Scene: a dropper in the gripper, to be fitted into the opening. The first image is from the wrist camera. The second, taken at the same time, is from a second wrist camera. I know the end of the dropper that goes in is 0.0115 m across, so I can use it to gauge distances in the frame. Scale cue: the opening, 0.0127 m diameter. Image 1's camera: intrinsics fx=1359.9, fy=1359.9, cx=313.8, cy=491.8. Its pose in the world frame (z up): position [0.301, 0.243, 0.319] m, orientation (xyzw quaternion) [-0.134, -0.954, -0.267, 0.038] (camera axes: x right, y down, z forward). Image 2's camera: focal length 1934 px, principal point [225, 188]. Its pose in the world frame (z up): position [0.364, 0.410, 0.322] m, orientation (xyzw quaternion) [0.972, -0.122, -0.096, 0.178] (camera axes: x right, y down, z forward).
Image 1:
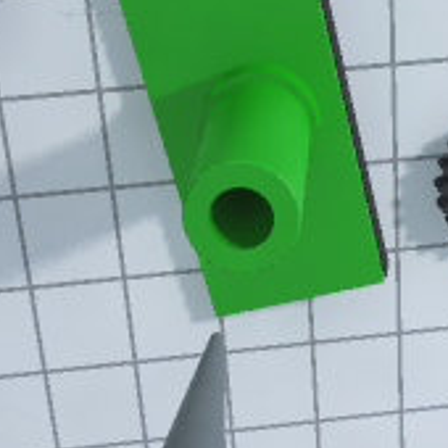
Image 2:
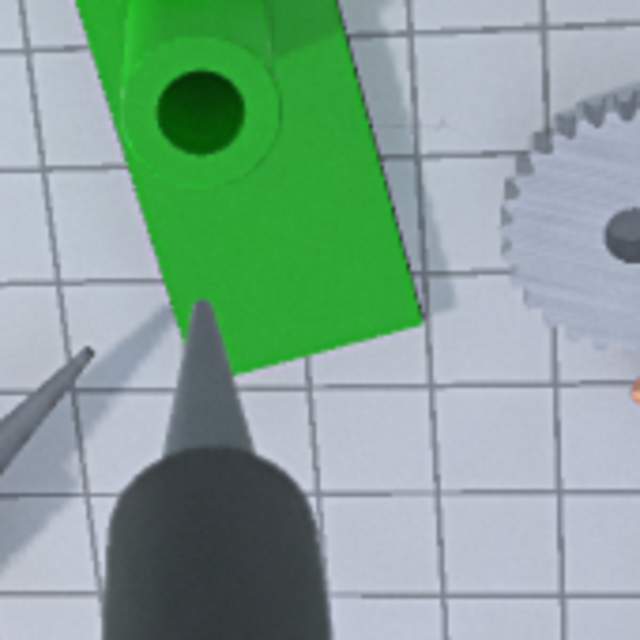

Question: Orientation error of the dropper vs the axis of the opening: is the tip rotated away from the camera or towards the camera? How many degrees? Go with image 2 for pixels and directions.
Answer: 0°
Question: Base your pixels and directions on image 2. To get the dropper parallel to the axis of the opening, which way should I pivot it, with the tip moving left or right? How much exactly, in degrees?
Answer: 0°
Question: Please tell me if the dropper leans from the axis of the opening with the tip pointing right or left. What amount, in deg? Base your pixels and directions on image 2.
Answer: 0°
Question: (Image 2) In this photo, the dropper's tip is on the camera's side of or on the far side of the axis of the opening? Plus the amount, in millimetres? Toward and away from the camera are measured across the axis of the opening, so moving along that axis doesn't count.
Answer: Far side, 4.4 mm
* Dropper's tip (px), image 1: [217, 339]
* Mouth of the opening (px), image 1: [241, 218]
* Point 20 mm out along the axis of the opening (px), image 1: [233, 260]
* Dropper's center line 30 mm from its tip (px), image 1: [197, 438]
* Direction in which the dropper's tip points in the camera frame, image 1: [0.03, -0.54, 0.84]
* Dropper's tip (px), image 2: [202, 308]
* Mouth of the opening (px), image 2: [201, 113]
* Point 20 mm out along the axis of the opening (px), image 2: [203, 157]
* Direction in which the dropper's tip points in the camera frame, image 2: [-0.03, -0.33, 0.94]
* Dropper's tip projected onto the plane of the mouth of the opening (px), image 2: [195, 143]
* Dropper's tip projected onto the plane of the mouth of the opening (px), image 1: [245, 196]
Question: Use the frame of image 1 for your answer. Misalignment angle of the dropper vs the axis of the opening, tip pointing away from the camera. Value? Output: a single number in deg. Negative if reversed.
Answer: 0
